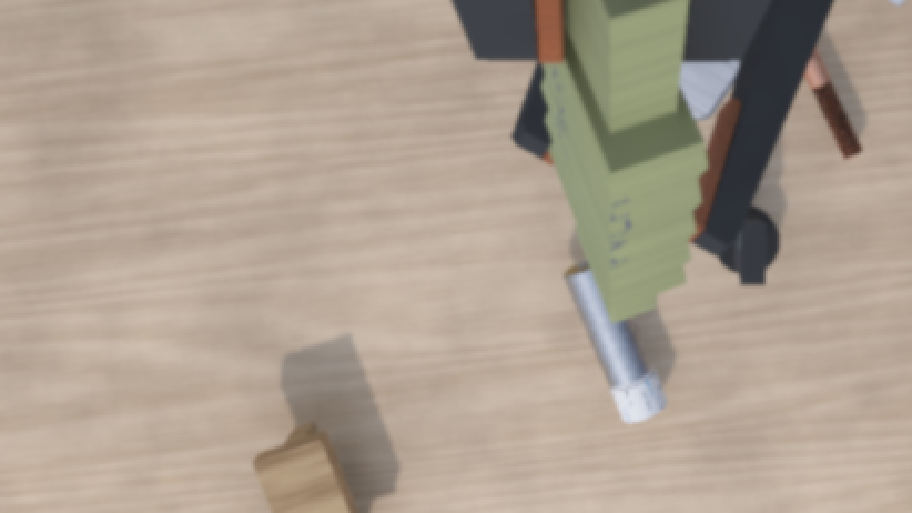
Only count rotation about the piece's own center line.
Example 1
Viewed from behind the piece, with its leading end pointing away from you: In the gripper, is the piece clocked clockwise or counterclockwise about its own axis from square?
counterclockwise

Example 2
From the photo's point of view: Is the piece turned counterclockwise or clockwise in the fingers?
counterclockwise

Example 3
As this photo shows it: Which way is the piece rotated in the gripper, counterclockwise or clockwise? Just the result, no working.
counterclockwise
